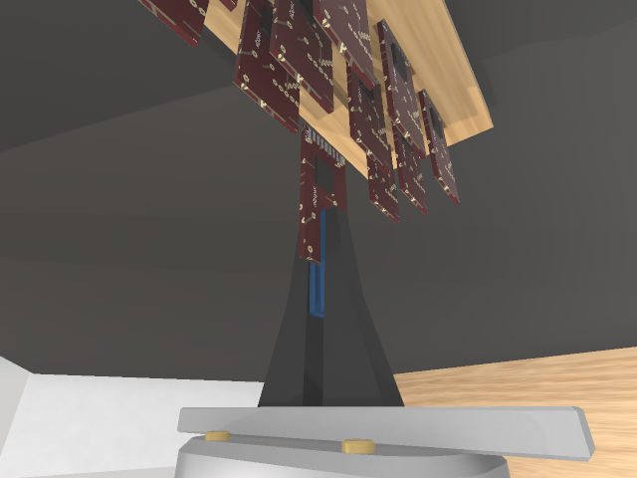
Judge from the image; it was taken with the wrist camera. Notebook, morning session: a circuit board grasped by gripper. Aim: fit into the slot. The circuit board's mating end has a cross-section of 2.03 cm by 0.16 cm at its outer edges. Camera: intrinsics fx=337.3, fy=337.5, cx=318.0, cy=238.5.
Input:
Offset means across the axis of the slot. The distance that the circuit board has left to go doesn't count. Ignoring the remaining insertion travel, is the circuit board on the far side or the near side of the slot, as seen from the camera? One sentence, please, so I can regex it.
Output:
It is on the near side.
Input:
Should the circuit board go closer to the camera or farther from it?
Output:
Farther
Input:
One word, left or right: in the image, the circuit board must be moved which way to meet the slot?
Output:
right
